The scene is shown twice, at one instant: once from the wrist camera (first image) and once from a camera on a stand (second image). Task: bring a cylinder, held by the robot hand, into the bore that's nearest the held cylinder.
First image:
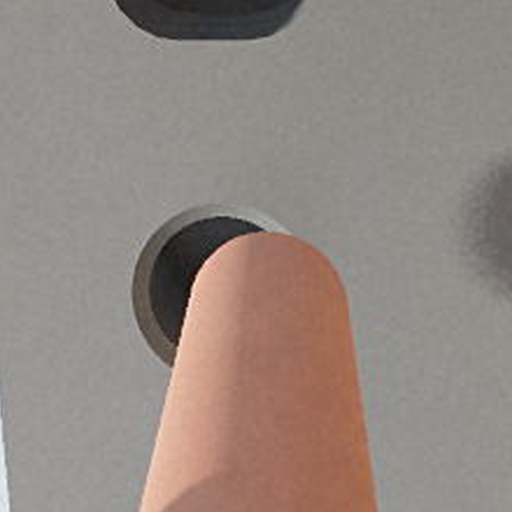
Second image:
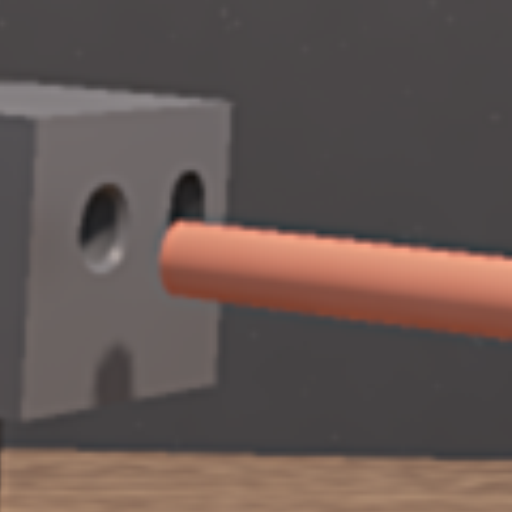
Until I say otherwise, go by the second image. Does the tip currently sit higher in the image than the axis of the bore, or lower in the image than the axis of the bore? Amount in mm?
lower, 3.9 mm
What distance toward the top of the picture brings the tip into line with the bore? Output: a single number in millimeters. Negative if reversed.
3.9
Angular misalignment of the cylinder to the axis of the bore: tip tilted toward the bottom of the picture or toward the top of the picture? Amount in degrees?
down, 0.4°
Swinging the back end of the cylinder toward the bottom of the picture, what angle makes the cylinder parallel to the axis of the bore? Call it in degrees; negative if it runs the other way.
0.4
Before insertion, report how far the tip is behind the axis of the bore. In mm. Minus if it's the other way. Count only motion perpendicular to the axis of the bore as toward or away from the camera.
2.7
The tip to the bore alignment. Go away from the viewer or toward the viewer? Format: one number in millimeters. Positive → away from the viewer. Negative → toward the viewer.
-2.7
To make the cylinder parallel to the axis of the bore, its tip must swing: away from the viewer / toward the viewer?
away
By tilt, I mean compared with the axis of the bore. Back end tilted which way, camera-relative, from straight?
Away from the camera.
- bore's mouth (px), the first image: [223, 296]
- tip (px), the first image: [269, 312]
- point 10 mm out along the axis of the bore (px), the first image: [219, 326]
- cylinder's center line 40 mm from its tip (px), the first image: [262, 453]
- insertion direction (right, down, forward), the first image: [-0.03, -0.46, 0.89]
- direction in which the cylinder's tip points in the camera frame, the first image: [-0.03, -0.42, 0.91]
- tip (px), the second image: [178, 259]
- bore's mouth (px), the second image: [104, 228]
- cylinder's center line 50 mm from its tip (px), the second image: [445, 291]
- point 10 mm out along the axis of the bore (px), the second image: [153, 234]
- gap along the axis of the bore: 14.0 mm
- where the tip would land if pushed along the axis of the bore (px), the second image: [110, 250]
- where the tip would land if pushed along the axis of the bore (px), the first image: [270, 271]
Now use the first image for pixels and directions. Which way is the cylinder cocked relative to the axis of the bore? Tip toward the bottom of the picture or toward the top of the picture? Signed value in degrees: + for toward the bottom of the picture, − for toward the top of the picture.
2.6
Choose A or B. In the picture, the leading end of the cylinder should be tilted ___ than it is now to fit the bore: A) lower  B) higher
B
